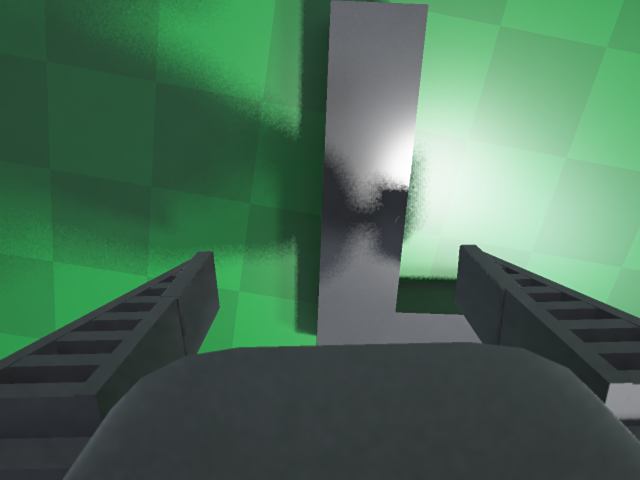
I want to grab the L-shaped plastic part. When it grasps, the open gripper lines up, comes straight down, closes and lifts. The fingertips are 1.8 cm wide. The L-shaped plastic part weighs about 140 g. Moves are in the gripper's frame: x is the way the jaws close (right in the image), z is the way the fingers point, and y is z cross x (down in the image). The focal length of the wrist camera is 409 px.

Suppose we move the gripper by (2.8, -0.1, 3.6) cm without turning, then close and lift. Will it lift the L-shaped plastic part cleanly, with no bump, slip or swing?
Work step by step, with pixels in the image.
Open fingertips: (305, 240) and (497, 234)
Their height above the table: 1.0 cm
Way in: clear.
The fingers overlap it by 1.9 cm from their tips.
Width at the pads: 2.8 cm
Once gripped, the pads press on it head-on.
Weight: about 140 g
Center of mass: (389, 245), 1.2 cm horizontally from the middle of where it's gripped
The pads can hold that.
Answer: Yes.
